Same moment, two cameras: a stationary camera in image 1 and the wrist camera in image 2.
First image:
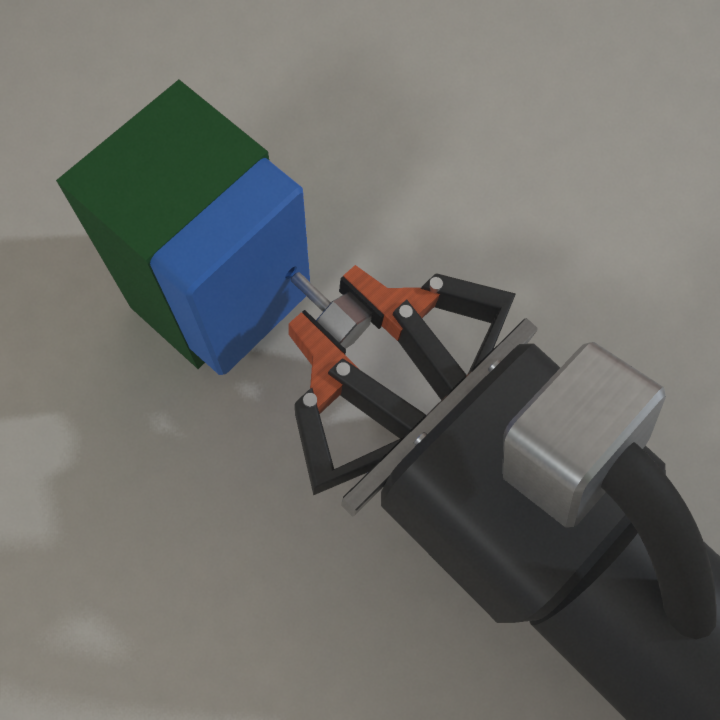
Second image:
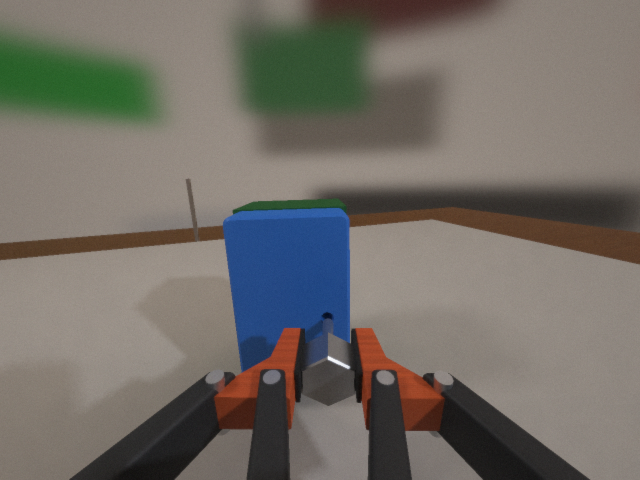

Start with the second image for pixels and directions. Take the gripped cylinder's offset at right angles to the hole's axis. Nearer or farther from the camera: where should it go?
nearer

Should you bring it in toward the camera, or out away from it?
In toward the camera

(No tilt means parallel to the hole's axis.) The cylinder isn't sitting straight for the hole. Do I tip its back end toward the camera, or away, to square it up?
Toward

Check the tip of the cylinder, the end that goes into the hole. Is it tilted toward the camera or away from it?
Toward the camera

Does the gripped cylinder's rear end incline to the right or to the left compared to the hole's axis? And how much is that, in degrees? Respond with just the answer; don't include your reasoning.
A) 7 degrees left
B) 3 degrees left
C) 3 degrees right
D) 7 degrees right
B

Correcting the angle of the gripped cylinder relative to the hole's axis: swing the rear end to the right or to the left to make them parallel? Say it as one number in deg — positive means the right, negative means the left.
3
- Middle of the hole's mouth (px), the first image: (290, 273)
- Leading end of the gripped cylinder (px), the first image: (294, 276)
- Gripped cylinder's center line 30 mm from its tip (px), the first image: (354, 333)
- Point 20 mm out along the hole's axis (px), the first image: (332, 308)
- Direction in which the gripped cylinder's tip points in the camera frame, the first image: [-0.71, -0.68, 0.18]
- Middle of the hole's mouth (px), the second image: (326, 318)
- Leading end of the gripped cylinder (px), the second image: (328, 322)
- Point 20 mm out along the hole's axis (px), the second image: (329, 350)
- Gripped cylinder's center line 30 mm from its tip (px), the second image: (328, 382)
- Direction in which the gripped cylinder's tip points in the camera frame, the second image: [0.02, -0.28, 0.96]
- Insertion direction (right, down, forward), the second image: [-0.03, -0.24, 0.97]
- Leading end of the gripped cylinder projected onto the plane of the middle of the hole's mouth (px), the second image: (327, 320)
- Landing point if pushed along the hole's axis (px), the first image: (291, 273)

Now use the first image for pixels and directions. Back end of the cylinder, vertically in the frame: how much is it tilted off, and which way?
3°, down

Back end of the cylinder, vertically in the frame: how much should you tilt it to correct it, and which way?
3°, up

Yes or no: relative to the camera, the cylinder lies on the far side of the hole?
Yes

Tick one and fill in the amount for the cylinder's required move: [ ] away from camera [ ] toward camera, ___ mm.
Toward camera, 1.1 mm
